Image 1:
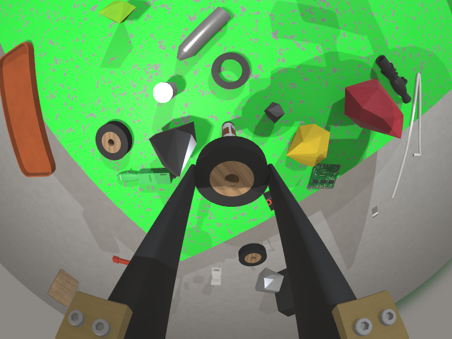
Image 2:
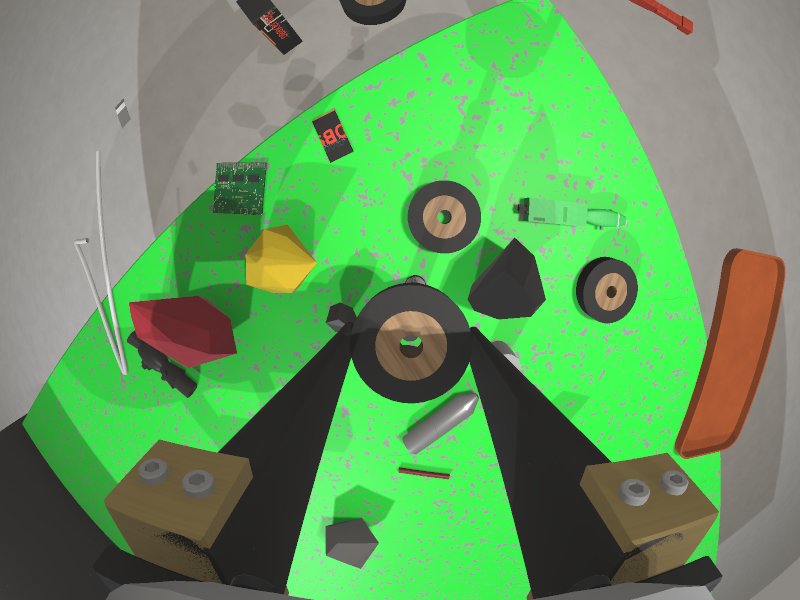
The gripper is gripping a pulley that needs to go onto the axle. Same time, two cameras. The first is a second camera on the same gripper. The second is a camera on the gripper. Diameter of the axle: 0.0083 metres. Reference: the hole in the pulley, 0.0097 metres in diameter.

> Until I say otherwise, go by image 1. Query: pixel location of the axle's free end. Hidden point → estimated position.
(232, 166)
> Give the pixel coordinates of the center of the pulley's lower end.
(231, 167)
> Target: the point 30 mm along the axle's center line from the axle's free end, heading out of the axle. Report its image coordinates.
(234, 188)
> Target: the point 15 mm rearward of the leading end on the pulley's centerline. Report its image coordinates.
(231, 179)
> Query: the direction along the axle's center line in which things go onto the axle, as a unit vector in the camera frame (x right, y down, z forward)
[-0.03, -0.46, 0.89]
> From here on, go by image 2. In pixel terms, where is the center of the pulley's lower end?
(410, 338)
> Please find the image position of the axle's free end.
(409, 333)
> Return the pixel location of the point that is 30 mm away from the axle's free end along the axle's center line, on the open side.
(406, 359)
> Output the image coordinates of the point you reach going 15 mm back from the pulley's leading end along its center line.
(411, 346)
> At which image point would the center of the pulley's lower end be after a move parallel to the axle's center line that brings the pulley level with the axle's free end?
(411, 335)
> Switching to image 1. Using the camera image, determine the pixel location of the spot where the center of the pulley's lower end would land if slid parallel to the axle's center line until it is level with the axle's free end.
(231, 164)
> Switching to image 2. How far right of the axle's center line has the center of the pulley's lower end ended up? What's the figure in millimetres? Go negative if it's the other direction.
1
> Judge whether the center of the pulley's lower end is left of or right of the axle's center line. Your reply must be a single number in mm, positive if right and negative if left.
1
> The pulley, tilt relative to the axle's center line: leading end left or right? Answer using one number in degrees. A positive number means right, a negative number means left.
-2
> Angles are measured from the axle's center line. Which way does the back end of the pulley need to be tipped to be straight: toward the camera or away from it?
The back end needs to be tipped away from the camera.
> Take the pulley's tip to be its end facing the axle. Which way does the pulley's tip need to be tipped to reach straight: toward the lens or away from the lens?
Toward the lens, by 7°.
